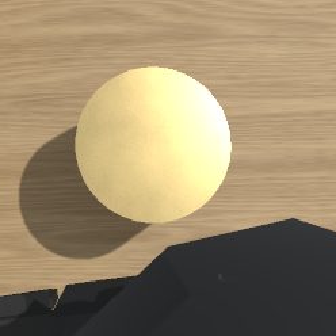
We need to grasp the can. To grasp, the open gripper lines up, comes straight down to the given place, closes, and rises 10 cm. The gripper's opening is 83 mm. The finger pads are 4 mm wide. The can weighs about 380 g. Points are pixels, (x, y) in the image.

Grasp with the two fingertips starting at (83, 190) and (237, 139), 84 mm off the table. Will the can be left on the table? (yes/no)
no
